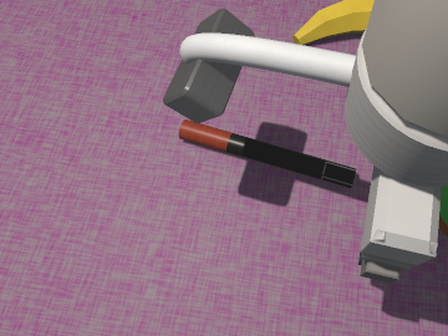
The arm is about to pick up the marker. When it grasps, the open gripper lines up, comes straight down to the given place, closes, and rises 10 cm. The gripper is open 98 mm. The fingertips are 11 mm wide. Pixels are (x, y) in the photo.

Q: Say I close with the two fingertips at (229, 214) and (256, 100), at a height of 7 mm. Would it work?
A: Yes.
